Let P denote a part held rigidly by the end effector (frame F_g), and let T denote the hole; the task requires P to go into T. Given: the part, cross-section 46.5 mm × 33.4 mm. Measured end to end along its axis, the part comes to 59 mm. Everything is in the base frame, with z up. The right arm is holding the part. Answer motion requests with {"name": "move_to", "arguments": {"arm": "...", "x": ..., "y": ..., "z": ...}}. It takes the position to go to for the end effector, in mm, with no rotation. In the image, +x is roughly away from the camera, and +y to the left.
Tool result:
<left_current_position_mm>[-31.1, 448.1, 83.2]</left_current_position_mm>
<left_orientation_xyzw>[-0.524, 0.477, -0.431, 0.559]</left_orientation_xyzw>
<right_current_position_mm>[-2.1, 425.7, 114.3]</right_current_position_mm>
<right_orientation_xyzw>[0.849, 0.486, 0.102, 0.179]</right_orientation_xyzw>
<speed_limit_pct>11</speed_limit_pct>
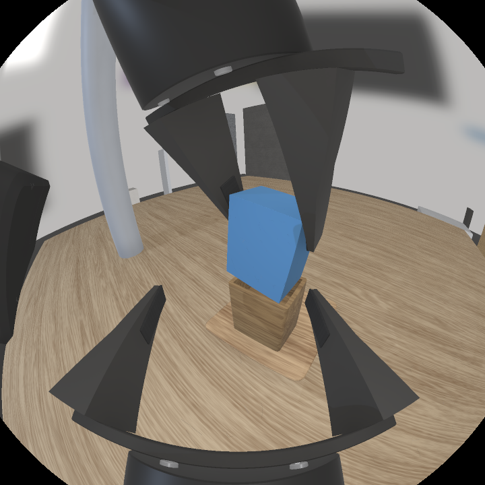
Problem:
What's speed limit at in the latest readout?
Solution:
11%
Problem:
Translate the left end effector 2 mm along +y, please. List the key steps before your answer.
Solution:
Now at [-31.1, 448.1, 83.2]
Move by [0.0, 2.0, 0.0]
x: -31.1 + 0.0 = -31.1
y: 448.1 + 2.0 = 450.1
z: 83.2 + 0.0 = 83.2
=> {"name": "move_to", "arguments": {"arm": "left", "x": -31.1, "y": 450.1, "z": 83.2}}
